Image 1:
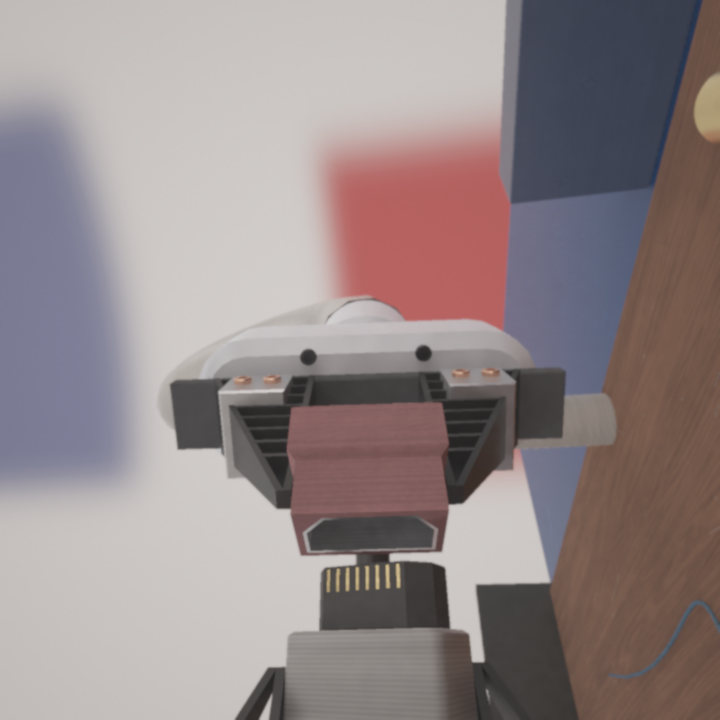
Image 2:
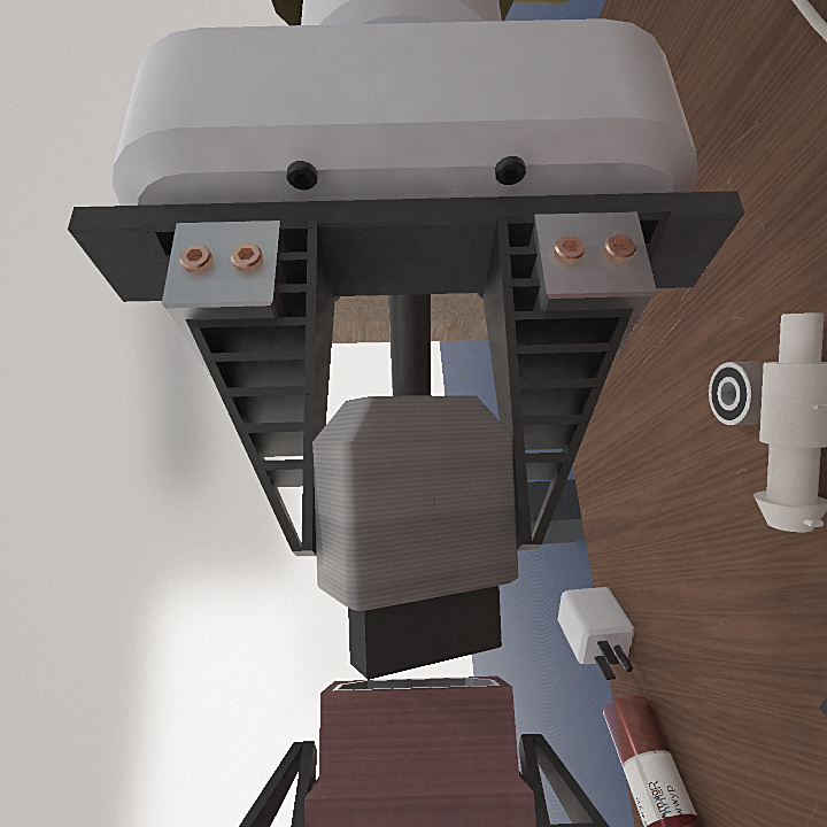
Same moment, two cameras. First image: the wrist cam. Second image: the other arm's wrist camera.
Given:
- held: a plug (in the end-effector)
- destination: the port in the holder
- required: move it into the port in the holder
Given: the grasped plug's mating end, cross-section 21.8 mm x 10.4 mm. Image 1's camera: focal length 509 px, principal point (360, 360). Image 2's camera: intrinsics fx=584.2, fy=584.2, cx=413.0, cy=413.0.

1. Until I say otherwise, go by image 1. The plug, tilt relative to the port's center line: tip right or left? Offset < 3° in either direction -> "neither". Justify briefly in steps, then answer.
Tip at (376, 567)
20 mm back along its center line: (379, 704)
If it were straight, that would be at (381, 701)
The difference has a component of 1.6 px left
At about 6.59 px/mm, that's 1.6 / 6.59 = 0.2 mm
Its tail end leans asin(0.2 / 20) = 1° that way, so its tip points right
=> neither
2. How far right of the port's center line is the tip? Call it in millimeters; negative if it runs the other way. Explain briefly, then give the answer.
Tip at (376, 567), port at (370, 534)
Gap along the axis ≈ 4.6 mm
Pushed straight in, it lands at (375, 542)
Its miss has a component of 4.7 px right
Scale that way ≈ 5.55 px/mm
Offset = 4.7 / 5.55 = 0.8 mm
=> 0.8
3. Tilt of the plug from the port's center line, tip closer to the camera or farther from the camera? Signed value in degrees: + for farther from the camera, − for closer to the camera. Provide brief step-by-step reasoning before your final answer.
If it were straight, the plug would be seen about 66° from end-on
It's seen about 83° from end-on
Its tail end leans 83 - 66 = 17° farther from the camera, so its tip points closer to the camera
=> -17
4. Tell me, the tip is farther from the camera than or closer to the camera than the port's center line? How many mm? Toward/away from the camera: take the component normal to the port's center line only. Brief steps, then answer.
Image 1: tip at (376, 567), port at (370, 534)
Image 2: tip at (421, 652), port at (416, 683)
Let g be the gap along the axis, d the offset away from image 1's camera, and s the offset to the right in image 1
s ≈ 0.8 mm
In image 1 it looks 5.5 mm out along the axis: 0.89 g + 0.46 d = 5.5
In image 2 it looks 4.2 mm out along the axis: 0.99 g - 0.1 d = 4.2
Solving: g = 4.6 mm, d = 3.1 mm
=> 3.1 mm farther
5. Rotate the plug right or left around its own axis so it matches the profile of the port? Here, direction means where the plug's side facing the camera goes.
right
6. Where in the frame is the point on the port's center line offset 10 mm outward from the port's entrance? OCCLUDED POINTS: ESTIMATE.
(372, 591)
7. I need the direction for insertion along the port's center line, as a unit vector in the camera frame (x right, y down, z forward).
[-0.01, -0.69, 0.73]
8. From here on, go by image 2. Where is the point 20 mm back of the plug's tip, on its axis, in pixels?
(415, 517)
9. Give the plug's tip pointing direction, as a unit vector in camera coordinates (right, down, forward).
[0.04, 1.00, -0.04]
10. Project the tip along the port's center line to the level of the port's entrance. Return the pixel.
(422, 685)
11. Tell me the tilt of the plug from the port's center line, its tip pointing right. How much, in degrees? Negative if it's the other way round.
1
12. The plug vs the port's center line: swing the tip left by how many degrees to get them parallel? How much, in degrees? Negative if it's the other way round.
1
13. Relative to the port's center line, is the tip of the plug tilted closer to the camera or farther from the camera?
farther
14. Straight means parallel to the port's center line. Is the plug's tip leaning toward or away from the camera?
It's leaning away from the camera.
